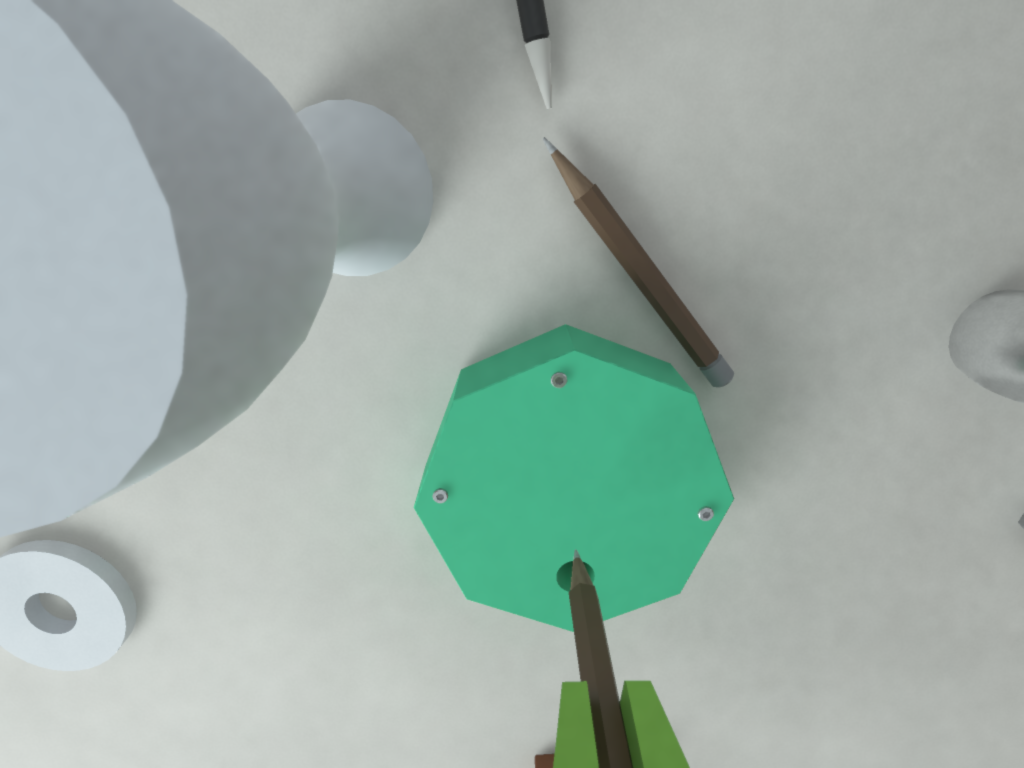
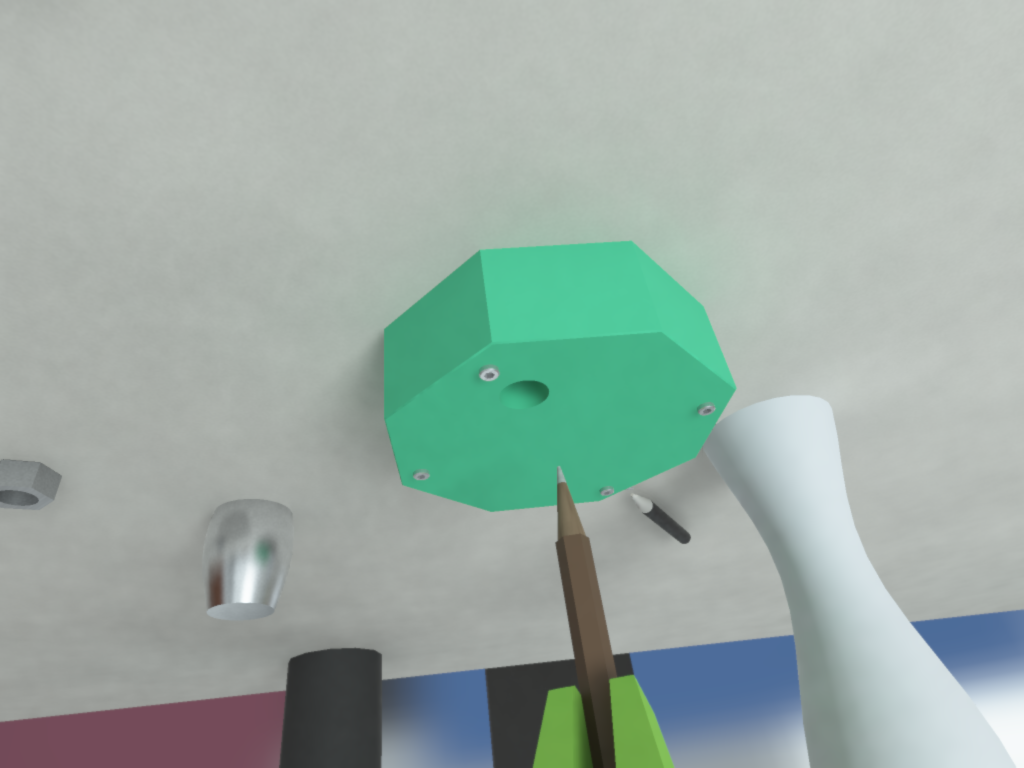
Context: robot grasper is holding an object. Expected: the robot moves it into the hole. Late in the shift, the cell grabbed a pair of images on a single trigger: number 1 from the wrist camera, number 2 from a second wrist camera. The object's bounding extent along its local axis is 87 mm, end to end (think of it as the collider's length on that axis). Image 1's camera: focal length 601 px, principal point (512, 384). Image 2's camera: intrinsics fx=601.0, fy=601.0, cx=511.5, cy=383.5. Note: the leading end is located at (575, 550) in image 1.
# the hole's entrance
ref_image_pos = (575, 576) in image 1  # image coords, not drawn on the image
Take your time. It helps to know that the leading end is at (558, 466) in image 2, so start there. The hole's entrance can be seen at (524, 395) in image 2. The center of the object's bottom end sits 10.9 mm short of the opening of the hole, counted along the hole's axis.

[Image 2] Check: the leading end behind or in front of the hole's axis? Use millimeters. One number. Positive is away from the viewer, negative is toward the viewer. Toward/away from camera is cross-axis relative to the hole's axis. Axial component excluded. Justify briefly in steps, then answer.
Image 2: leading end at (558, 466), hole at (524, 395)
Image 1: leading end at (575, 550), hole at (575, 576)
Let g be the gap along the axis, d the offset away from image 2's camera, and s the offset to the right in image 2
s ≈ 5.0 mm
In image 2 it looks 17.8 mm out along the axis: 0.84 g + 0.55 d - 0.01 s = 17.8
In image 1 it looks -6.5 mm out along the axis: 0.61 g - 0.74 d - 0.29 s = -6.5
Solving: g = 10.9 mm, d = 15.8 mm
=> +15.8
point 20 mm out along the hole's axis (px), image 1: (583, 625)
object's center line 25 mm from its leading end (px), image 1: (587, 616)
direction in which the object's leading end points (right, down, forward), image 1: [0.00, -0.34, 0.94]
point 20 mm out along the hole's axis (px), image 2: (537, 476)
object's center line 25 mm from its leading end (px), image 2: (578, 573)
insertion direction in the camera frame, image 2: [-0.12, -0.82, 0.57]
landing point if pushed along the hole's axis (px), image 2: (551, 426)
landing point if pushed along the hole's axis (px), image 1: (571, 527)
